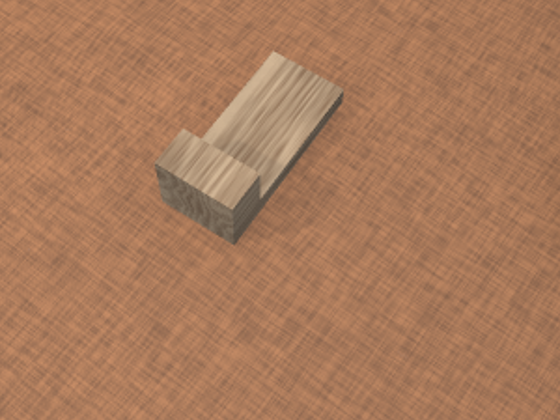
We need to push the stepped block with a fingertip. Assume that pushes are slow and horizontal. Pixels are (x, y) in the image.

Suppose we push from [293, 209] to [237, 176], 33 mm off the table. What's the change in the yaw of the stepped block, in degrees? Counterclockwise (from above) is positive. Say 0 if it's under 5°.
-16
